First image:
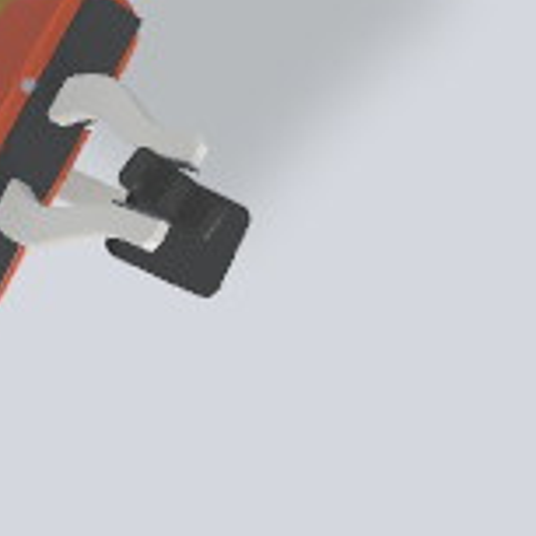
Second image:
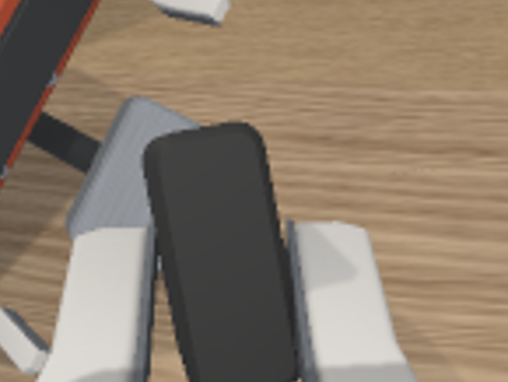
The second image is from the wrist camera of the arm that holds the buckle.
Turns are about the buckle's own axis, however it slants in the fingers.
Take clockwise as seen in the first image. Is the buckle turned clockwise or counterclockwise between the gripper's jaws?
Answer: Clockwise
